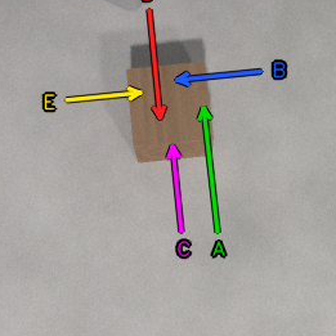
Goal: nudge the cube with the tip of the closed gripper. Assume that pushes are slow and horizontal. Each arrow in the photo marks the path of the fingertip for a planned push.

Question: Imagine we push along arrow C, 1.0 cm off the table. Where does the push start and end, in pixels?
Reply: From (181, 231) to (172, 146)

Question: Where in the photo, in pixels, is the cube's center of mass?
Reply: (170, 113)

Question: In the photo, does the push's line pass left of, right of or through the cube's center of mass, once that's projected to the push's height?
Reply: Through it

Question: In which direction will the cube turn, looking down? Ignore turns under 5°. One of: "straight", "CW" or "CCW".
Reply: straight
